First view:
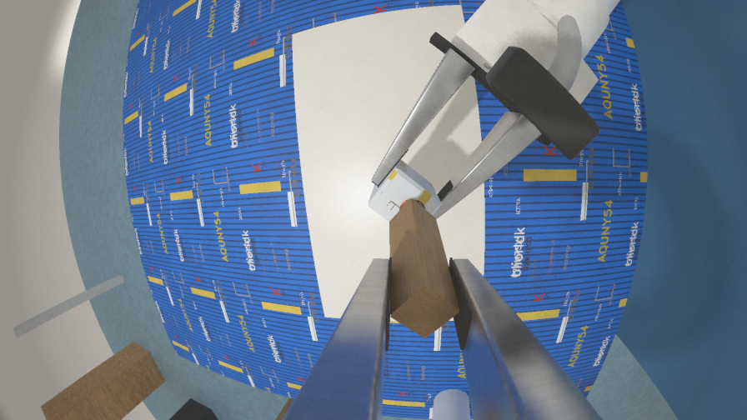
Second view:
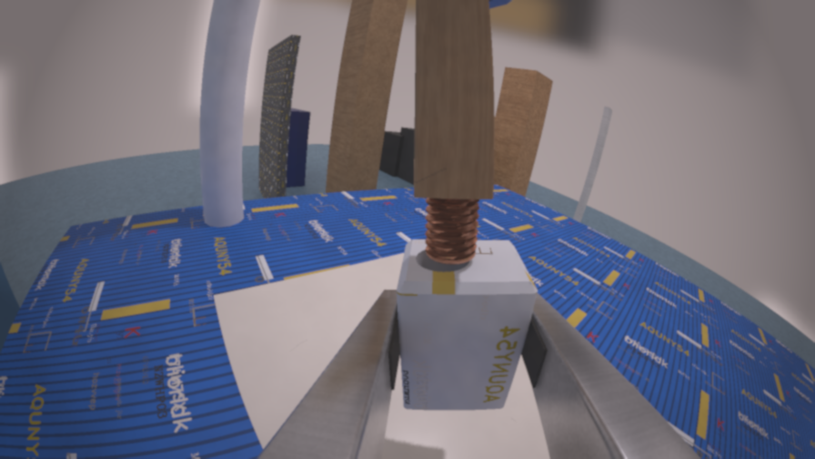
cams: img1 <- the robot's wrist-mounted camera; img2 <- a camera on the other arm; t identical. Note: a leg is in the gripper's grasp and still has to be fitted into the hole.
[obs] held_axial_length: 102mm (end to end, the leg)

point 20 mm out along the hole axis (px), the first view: [415, 222]
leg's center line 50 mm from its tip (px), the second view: [453, 82]
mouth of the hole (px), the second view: [442, 258]
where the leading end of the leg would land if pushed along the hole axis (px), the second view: [450, 258]
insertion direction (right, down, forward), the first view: [0.07, -0.33, 0.94]
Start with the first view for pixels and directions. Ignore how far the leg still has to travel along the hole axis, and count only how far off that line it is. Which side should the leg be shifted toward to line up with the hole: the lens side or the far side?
the far side
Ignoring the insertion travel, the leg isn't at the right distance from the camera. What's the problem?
It's too close to the camera.
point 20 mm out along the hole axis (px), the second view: [444, 196]
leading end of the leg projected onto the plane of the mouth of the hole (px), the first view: [410, 209]
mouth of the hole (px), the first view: [413, 211]
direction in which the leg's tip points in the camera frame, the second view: [0.02, 0.92, 0.38]
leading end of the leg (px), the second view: [450, 253]
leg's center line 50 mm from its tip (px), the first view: [415, 243]
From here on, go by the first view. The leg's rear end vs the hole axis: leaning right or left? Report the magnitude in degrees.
0°
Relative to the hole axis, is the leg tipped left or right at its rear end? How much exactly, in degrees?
0°
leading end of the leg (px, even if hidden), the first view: [411, 210]
